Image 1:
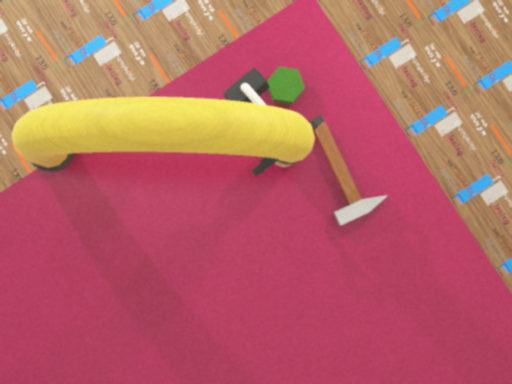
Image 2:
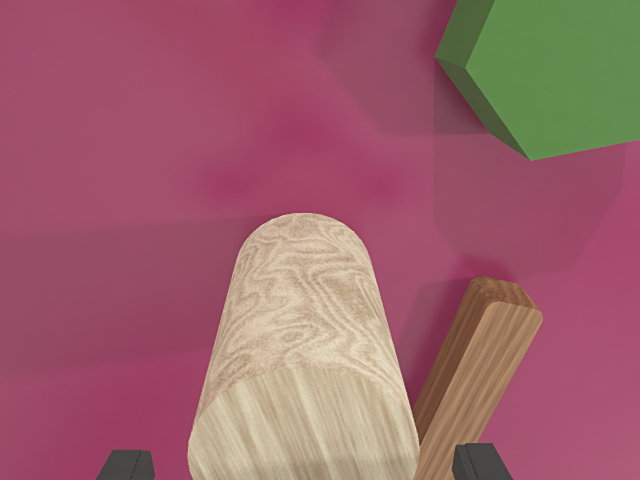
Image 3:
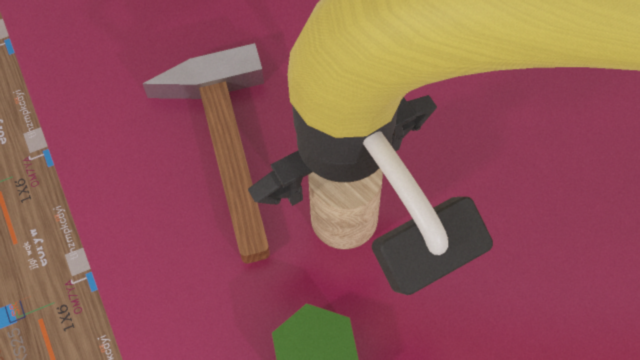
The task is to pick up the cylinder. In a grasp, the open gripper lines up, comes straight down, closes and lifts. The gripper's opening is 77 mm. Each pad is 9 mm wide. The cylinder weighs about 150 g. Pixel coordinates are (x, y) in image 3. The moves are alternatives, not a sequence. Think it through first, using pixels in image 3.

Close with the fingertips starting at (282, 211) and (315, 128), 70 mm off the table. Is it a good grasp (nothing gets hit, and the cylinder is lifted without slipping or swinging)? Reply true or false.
Way in: clear.
Between the pads: nothing. They close 6 mm to the side of it.
Answer: false

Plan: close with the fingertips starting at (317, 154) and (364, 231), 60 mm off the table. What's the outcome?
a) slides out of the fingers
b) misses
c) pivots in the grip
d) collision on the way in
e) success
Way in: clear.
The fingers overlap it by 35 mm from their tips.
Width at the pads: 57 mm
Once gripped, the pads press on it head-on.
Weight: about 150 g
Center of mass: (344, 196), 4 mm horizontally from the middle of where it's gripped
The pads can hold that.
Answer: e
